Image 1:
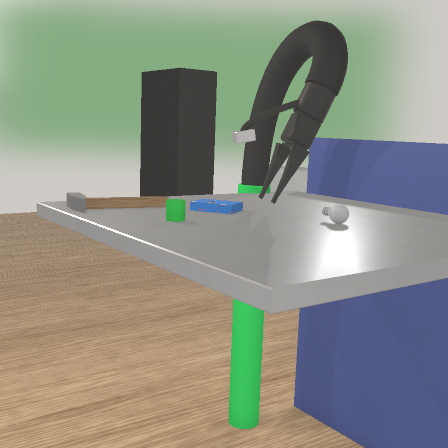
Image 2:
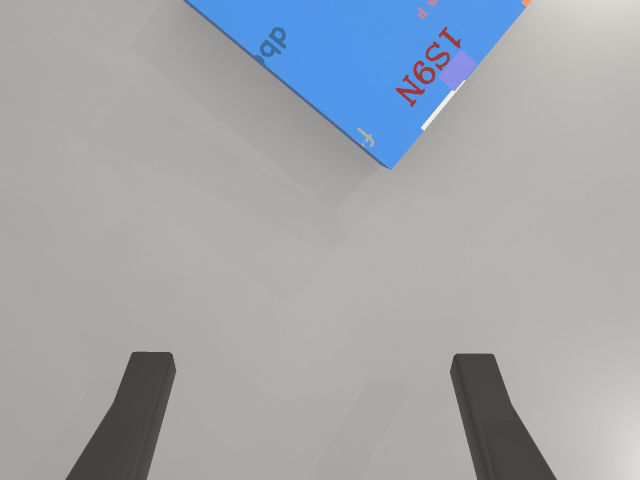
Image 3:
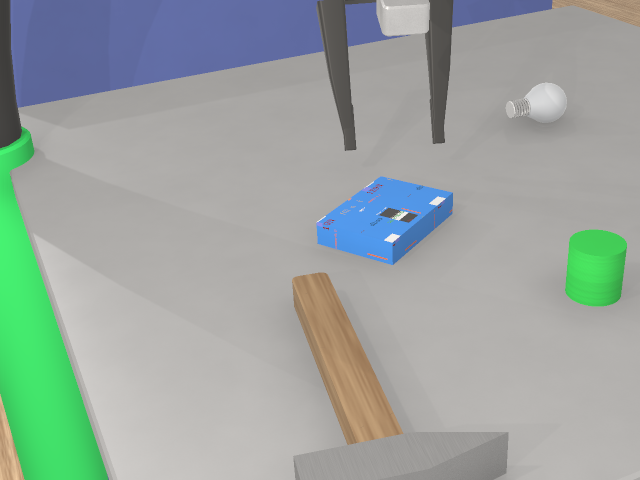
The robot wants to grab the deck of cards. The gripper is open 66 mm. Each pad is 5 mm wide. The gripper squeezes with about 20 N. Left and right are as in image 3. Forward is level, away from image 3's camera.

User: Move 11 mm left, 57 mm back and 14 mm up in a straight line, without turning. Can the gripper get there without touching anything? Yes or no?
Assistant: Yes
